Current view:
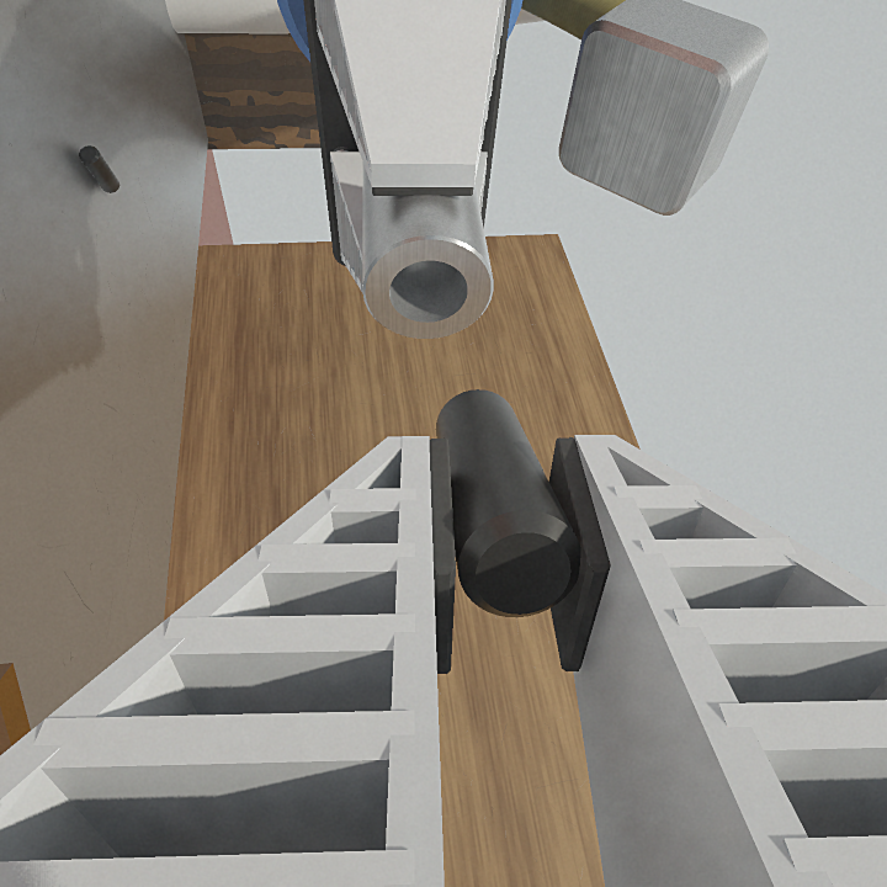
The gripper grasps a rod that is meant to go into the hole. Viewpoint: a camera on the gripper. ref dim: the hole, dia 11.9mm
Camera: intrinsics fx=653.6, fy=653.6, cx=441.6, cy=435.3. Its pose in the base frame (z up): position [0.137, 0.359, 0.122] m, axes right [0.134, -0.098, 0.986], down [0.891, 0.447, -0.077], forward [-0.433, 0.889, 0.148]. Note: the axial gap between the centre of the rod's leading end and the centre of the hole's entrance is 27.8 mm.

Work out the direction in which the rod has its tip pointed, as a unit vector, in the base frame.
[-0.74, 0.66, 0.10]
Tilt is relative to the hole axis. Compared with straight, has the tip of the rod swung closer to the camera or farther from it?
farther
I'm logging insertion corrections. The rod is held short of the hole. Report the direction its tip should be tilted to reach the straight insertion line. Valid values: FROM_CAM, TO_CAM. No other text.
TO_CAM
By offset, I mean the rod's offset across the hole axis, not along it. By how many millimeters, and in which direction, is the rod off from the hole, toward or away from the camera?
2.0 mm toward the camera
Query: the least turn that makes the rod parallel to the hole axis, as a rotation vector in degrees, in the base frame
[2, -2, 30]
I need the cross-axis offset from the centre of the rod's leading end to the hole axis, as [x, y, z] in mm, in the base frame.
[0.2, 2.7, -3.9]
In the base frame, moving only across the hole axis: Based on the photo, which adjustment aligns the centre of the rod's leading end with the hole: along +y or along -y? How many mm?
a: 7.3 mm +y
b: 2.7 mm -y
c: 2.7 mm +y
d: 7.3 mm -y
c
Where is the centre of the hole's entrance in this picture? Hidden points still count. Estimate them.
(428, 292)
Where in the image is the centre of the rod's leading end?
(475, 424)
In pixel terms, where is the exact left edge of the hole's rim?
(389, 297)
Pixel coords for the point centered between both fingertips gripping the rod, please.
(496, 492)
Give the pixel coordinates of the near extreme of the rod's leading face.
(471, 396)
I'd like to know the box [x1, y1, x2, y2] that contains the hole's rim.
[389, 260, 467, 322]
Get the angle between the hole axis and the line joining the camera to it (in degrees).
40
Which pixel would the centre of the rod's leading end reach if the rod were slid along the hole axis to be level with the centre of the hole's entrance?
(455, 279)
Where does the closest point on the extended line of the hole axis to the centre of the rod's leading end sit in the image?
(442, 438)
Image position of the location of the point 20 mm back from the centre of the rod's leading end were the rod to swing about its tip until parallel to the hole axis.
(495, 574)
